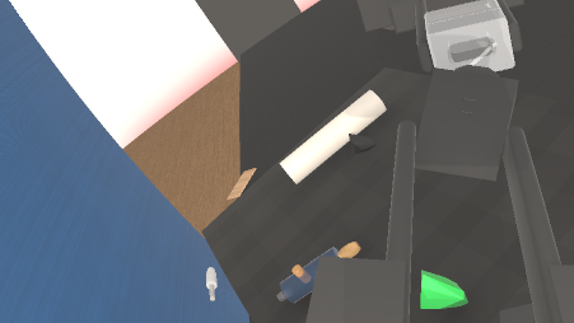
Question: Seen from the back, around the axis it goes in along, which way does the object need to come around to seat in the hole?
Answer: Counterclockwise

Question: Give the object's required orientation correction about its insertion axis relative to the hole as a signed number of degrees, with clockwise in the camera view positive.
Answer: -17°

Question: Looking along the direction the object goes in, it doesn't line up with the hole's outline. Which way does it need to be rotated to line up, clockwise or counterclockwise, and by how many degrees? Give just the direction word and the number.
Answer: counterclockwise 17

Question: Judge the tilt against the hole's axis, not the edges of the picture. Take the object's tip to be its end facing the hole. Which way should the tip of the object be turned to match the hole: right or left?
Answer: Left

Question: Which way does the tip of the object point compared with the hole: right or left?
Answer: Right

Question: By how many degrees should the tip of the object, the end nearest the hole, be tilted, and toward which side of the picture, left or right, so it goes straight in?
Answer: 14° to the left
